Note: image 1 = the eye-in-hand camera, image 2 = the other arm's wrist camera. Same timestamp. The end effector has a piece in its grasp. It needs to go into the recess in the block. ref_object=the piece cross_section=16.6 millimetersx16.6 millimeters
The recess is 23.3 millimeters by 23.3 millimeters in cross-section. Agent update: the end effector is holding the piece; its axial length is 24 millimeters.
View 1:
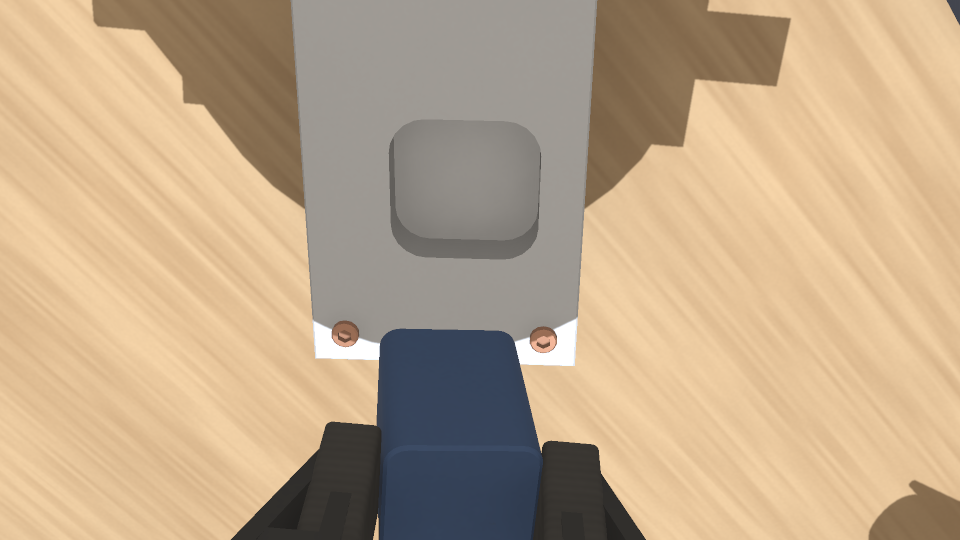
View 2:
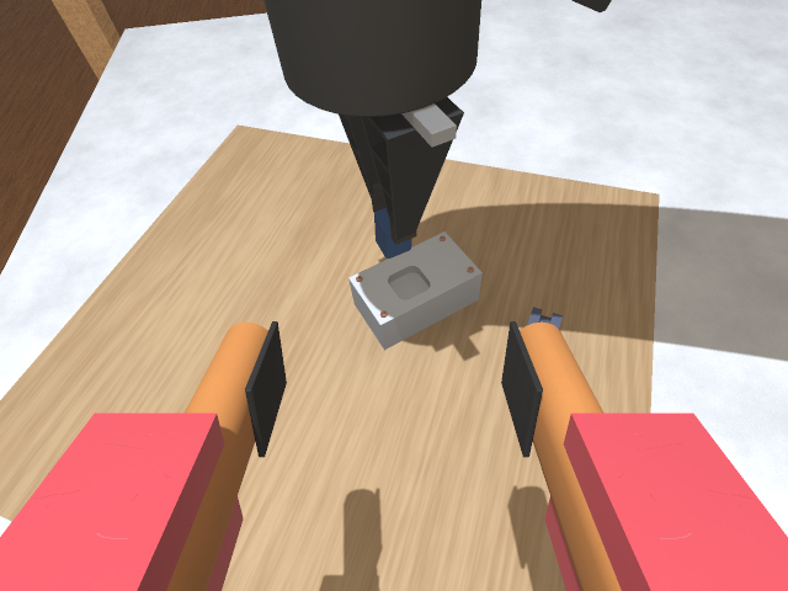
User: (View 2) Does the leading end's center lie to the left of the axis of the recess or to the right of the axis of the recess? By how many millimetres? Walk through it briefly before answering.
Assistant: Leading end at [393, 244], recess at [408, 282]
Gap along the axis ≈ 41.5 mm
Pushed straight in, it lands at [397, 287]
Its miss has a component of 11.7 px to the left
Scale that way ≈ 1.55 px/mm
Offset = 11.7 / 1.55 = 7.5 mm
Answer: left, 7.5 mm
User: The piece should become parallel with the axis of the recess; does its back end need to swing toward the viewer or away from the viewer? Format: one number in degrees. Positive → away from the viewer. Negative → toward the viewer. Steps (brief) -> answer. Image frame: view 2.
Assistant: Leading end at [393, 244]
10 mm back along its center line: [393, 233]
If it were straight, that would be at [392, 232]
The difference has a component of 1.6 px toward the viewer
At about 1.32 px/mm, that's 1.6 / 1.32 = 1.2 mm
Its back end leans asin(1.2 / 10) = 7° that way, so its leading end points away from the viewer
Answer: 7
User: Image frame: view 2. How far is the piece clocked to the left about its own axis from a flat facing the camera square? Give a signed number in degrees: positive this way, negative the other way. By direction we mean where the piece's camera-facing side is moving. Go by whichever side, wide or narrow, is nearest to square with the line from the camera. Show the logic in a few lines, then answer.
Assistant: Across its leading end, its midline runs from [380, 249] to [406, 238]
Square to the camera, that would run from [378, 244] to [407, 244]
So it's rolled about 27° to the right
Answer: -27
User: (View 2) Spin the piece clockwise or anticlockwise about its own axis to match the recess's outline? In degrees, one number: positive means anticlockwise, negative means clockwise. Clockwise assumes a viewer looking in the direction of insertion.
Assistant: 4
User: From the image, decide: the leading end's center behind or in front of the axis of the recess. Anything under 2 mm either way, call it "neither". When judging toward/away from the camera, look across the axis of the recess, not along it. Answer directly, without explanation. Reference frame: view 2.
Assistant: in front
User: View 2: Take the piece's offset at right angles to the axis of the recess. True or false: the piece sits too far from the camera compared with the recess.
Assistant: False
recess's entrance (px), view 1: [464, 191]
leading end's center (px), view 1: [444, 385]
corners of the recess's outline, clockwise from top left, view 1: [387, 118], [542, 122], [537, 260], [391, 256]
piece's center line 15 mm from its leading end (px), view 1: [453, 459]
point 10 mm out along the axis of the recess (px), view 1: [461, 218]
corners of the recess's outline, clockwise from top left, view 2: [384, 278], [414, 263], [433, 286], [402, 302]
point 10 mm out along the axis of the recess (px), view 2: [408, 272]
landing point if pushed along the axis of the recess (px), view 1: [462, 239]
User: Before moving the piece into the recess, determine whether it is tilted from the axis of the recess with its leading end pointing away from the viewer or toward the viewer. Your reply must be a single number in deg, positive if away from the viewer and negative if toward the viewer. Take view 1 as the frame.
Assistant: 1
